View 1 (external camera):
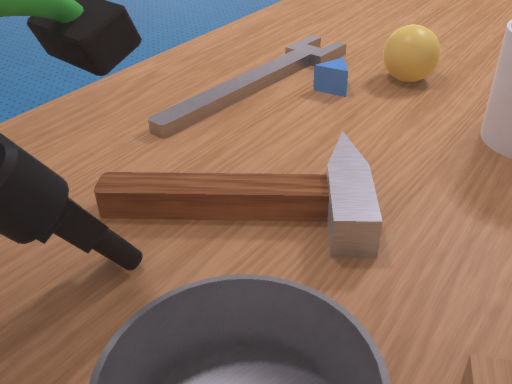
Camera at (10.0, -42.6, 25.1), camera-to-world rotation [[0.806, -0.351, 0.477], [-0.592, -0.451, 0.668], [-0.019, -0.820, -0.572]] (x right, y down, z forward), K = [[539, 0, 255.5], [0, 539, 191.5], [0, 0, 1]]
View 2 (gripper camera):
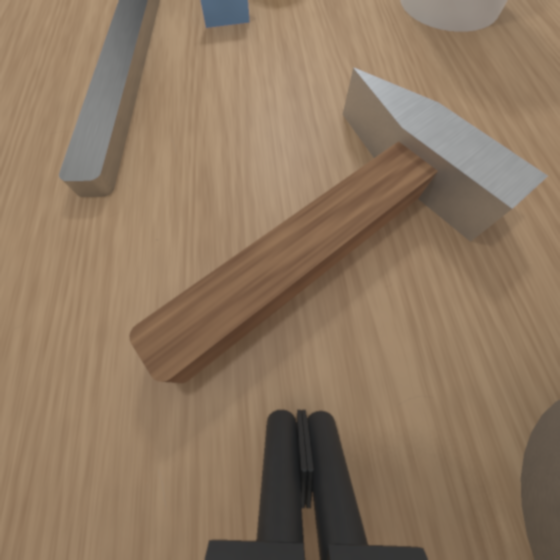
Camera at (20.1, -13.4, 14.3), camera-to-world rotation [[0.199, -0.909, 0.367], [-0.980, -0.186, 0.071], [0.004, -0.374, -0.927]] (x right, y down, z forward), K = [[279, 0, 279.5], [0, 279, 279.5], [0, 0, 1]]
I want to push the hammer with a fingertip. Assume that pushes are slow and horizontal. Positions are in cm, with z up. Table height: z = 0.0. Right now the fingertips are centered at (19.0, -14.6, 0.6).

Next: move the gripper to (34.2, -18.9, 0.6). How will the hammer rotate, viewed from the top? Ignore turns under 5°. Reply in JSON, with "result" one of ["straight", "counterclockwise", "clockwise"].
{"result": "clockwise"}

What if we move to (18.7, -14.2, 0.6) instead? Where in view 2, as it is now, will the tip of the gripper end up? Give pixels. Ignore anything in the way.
(291, 430)

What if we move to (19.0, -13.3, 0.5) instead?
(272, 418)

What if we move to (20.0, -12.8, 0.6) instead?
(264, 391)
